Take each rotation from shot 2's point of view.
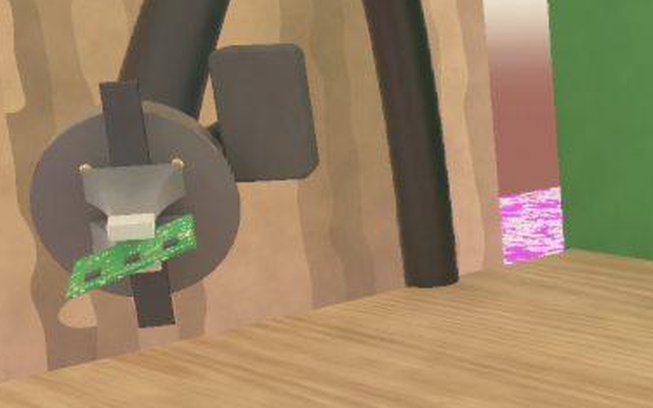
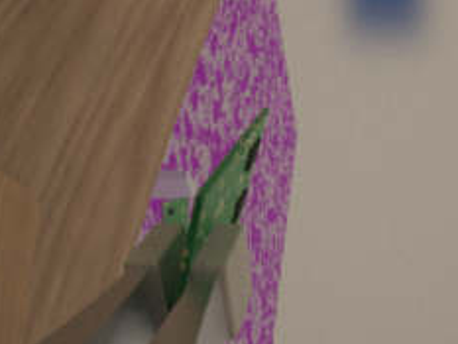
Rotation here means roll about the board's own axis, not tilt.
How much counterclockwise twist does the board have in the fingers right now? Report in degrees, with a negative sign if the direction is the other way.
-19
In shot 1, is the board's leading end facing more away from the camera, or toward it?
toward
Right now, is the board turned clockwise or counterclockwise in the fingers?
clockwise
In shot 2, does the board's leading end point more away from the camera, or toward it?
away
